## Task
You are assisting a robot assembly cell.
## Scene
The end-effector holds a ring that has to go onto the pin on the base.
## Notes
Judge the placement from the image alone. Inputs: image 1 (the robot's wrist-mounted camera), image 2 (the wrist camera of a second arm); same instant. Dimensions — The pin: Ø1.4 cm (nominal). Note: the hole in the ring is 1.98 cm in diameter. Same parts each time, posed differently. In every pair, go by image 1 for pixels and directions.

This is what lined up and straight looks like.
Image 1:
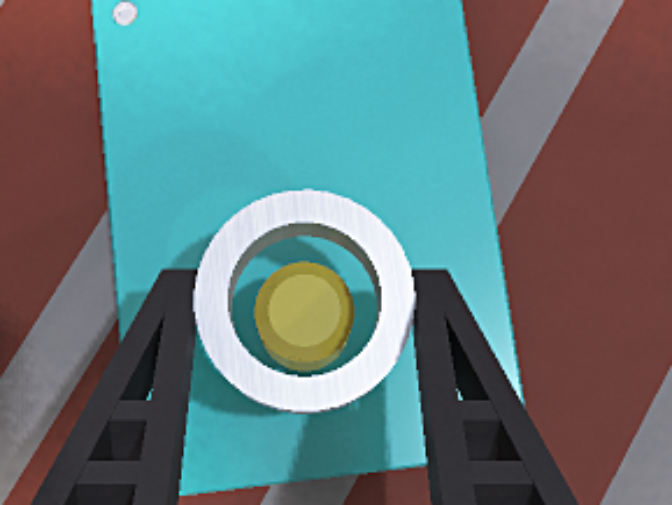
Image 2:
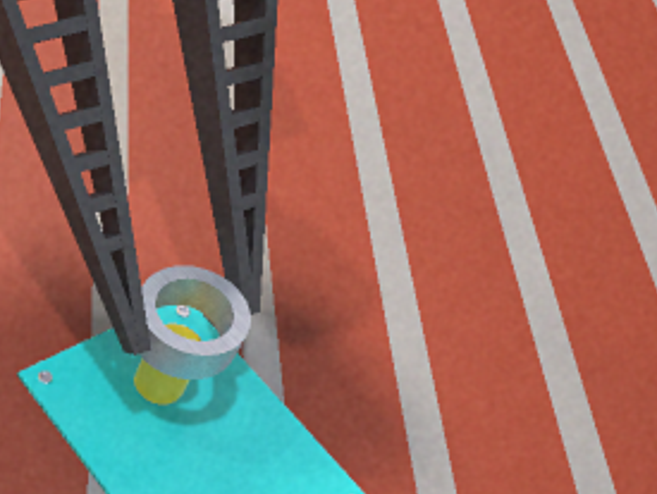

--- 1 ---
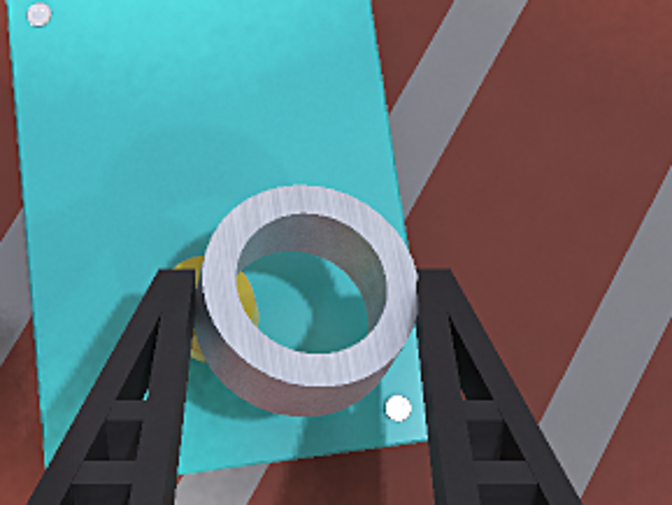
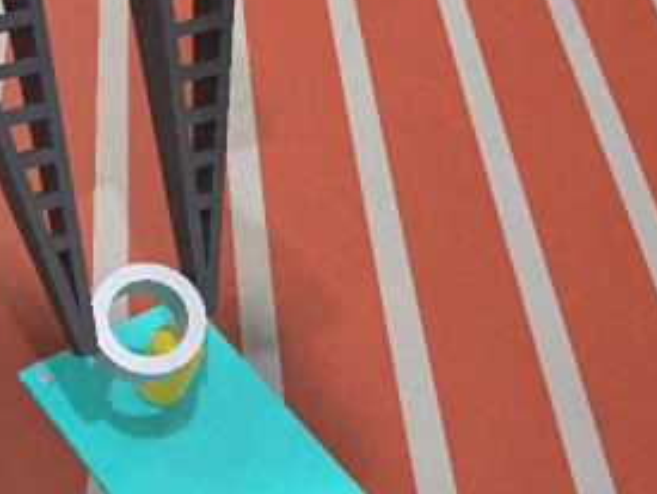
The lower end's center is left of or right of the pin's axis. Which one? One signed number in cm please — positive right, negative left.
1.31
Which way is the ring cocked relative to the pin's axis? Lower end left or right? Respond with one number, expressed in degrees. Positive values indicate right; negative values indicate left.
-11
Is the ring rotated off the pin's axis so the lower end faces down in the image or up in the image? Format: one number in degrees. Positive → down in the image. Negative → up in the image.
18
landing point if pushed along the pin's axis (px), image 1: x=297, y=322

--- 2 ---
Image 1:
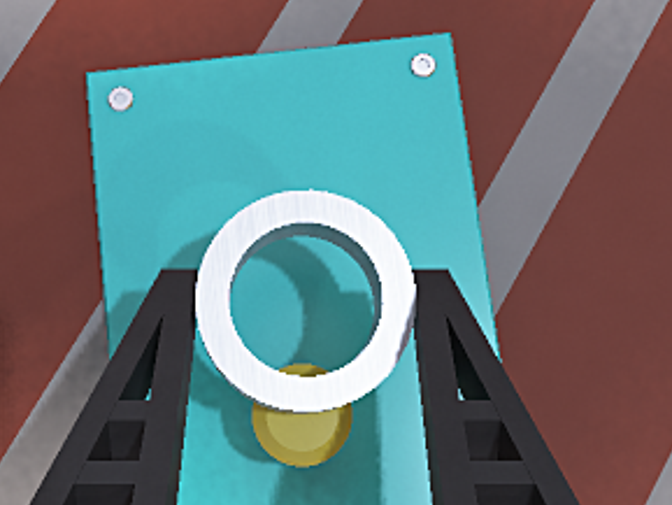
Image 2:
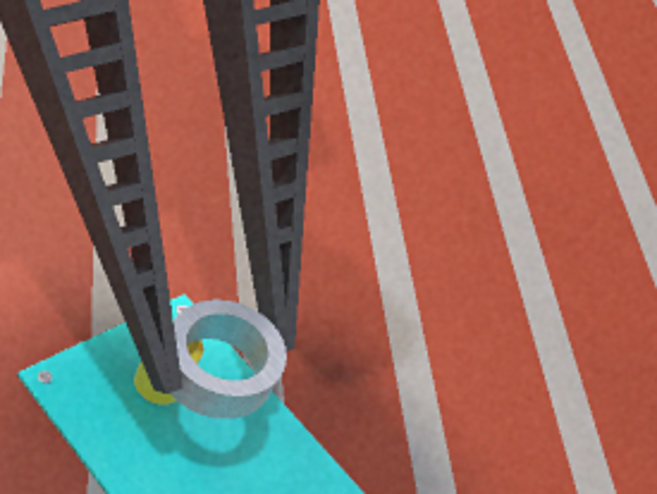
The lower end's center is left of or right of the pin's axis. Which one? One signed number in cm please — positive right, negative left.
-0.01
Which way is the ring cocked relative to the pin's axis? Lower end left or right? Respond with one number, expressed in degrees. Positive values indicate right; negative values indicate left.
-2
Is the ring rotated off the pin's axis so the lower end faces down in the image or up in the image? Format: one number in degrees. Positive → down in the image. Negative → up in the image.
0
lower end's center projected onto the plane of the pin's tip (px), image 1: x=301, y=311

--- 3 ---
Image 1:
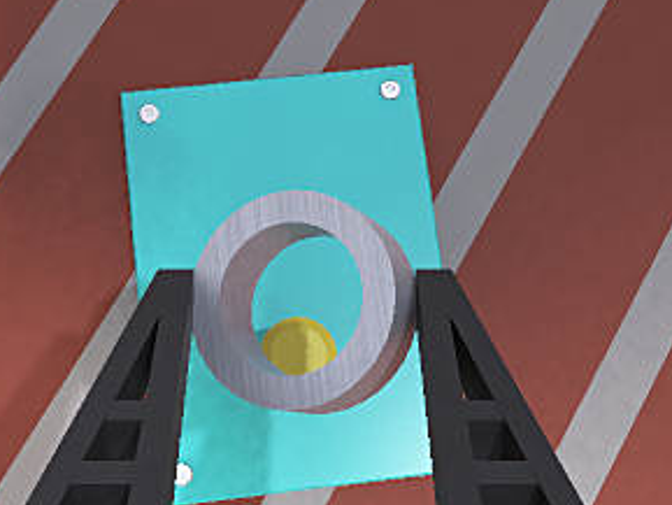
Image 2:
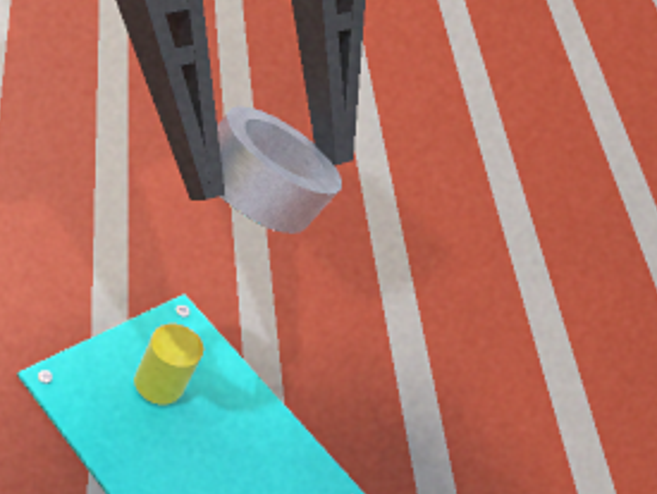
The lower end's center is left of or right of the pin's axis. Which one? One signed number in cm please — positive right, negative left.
0.00
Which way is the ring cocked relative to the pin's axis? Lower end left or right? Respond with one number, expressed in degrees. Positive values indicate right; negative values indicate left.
23
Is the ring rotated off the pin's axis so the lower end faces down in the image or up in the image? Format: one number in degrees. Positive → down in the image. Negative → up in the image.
-1
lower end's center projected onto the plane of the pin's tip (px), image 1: x=298, y=355
